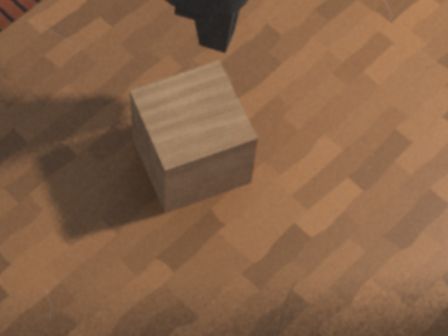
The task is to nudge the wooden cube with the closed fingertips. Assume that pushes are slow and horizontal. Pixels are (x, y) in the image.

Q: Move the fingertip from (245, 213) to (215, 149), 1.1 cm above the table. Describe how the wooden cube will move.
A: It slides, and turns counterclockwise by about 40° (seen from above).
